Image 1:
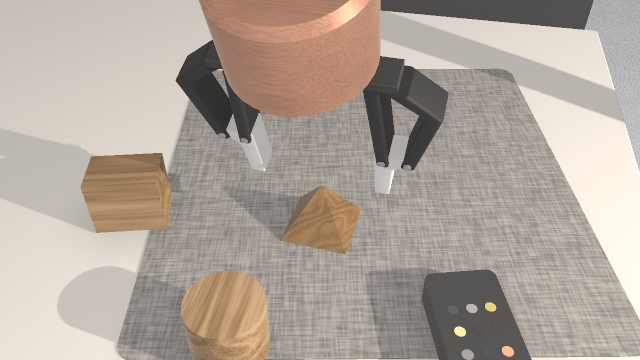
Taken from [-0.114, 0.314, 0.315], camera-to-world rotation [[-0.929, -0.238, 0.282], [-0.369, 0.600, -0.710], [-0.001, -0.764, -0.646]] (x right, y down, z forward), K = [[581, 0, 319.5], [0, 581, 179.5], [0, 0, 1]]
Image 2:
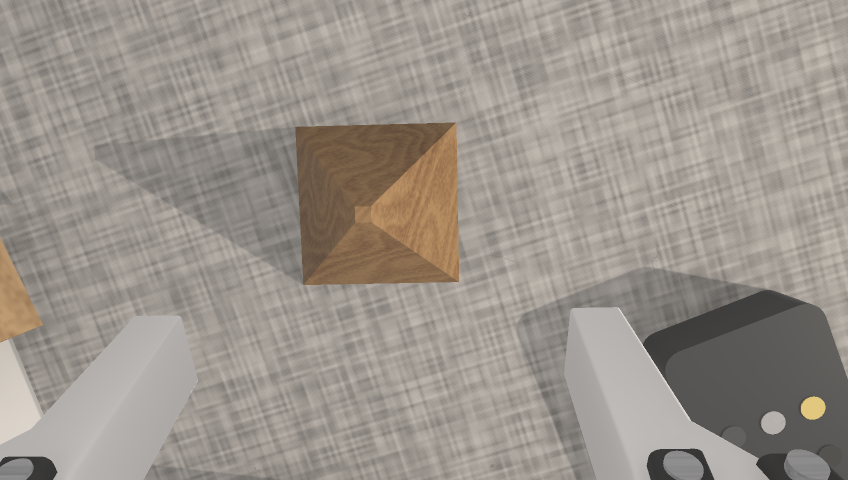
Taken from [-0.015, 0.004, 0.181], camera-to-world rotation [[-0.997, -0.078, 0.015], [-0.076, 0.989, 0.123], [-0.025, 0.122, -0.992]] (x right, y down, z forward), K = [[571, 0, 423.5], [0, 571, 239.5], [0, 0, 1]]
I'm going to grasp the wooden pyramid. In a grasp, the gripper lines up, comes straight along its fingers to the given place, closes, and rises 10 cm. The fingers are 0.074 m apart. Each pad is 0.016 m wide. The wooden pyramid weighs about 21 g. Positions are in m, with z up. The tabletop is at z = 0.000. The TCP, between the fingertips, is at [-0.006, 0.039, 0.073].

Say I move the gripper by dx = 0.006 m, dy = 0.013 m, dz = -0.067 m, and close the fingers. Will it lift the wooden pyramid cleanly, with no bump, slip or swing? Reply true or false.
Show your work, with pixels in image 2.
Open fingertips: [260, 322] and [494, 318]
Their height above the table: 0.006 m
Way in: clear.
Between the pads: nothing. They close 0.009 m short of it.
Answer: false

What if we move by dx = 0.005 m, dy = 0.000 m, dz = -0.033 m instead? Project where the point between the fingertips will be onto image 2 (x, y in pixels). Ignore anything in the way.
[371, 305]

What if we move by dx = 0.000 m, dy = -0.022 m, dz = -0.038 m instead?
[398, 216]

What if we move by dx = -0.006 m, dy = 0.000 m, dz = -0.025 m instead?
[412, 315]
